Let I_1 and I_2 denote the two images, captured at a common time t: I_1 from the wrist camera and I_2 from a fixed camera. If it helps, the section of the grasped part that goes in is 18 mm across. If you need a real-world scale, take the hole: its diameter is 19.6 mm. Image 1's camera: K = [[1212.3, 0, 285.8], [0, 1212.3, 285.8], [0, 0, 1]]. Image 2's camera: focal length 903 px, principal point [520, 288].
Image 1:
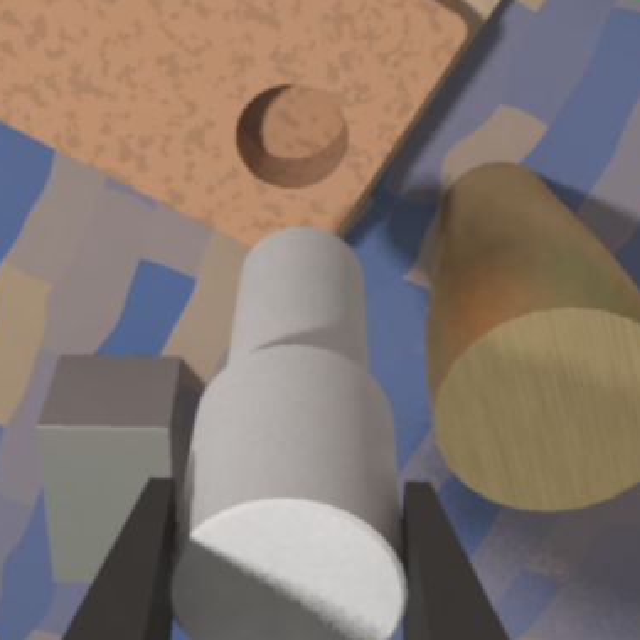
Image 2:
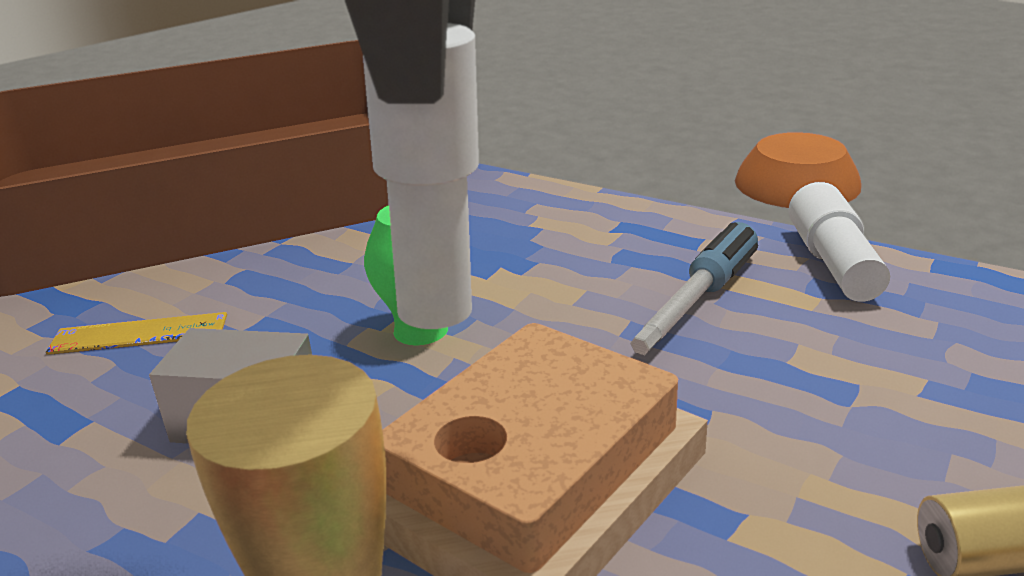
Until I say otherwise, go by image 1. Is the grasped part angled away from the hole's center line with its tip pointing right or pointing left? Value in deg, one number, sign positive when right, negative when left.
+1
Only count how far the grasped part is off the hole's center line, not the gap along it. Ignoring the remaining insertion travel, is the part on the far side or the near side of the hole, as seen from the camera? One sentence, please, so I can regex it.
It is on the far side.
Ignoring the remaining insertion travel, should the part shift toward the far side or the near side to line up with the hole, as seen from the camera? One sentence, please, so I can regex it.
It should shift toward the near side.
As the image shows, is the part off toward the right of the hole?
Yes
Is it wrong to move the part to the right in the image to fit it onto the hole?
Yes
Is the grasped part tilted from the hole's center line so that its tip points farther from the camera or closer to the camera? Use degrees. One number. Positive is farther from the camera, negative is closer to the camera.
+2
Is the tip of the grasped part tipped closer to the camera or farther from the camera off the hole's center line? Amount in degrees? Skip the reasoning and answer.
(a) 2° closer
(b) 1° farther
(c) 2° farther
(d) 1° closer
c
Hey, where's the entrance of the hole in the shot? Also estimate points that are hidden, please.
[291, 137]
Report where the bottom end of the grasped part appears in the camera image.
[302, 282]
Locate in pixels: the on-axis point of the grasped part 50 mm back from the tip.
[291, 494]
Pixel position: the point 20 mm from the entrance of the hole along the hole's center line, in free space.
[290, 187]
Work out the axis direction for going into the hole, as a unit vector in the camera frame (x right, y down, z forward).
[0.01, -0.50, 0.87]
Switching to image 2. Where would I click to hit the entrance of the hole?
[470, 438]
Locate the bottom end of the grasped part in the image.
[434, 309]
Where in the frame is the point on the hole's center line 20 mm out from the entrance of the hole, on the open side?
[464, 377]
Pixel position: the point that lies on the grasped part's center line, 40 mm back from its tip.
[425, 154]
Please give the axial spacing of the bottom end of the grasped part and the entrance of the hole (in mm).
41.3 mm
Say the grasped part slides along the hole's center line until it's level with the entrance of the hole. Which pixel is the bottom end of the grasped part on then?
[449, 442]
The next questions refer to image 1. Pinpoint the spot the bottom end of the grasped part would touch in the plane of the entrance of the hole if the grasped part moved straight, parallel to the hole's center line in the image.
[302, 165]
